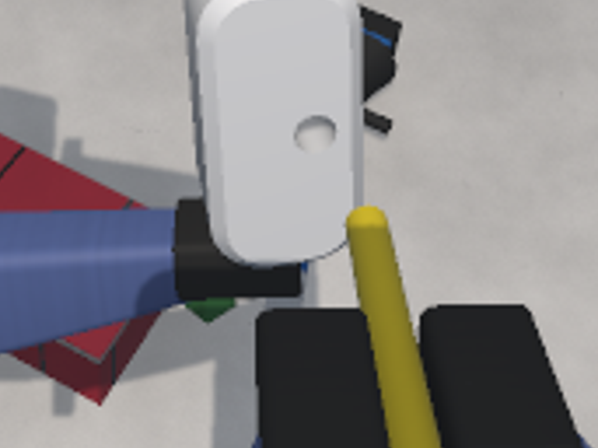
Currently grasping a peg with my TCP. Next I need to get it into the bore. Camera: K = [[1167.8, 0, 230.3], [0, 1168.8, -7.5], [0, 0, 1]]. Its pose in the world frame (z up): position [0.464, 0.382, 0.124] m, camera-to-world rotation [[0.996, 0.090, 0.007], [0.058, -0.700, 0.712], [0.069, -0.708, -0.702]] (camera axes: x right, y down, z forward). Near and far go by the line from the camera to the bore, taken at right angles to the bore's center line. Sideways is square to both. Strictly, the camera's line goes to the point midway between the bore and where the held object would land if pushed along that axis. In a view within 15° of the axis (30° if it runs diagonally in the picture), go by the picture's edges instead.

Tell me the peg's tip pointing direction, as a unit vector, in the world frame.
[-0.03, 0.92, -0.39]

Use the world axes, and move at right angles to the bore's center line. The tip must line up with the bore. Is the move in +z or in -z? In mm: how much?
-z, 3.9 mm

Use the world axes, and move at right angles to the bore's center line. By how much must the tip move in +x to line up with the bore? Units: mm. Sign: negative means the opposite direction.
0.5

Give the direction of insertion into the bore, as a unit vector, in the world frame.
[-0.17, 0.92, -0.36]

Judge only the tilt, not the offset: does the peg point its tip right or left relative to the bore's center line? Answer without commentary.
Right

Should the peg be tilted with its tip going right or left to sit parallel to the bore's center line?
Left

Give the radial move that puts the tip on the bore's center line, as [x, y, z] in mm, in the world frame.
[0.5, -1.4, -3.9]

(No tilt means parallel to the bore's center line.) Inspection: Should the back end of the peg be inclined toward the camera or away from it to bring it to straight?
The back end should be inclined 4.8° away from the camera.

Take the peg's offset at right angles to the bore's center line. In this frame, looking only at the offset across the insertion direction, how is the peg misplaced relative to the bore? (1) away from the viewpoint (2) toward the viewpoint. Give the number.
2

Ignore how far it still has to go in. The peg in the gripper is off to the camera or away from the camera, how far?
To the camera, 3.9 mm.
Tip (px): [366, 222]
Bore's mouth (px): [315, 134]
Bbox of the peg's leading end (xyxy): [345, 204, 387, 240]
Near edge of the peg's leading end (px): [359, 205]
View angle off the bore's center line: 33.1°
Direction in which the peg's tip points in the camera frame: [-0.01, -0.37, 0.93]
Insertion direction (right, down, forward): [-0.14, -0.40, 0.91]

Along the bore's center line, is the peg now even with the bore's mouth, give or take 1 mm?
No
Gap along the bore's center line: 23.7 mm
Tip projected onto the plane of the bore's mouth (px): [315, 103]
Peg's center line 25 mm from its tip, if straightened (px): [447, 411]
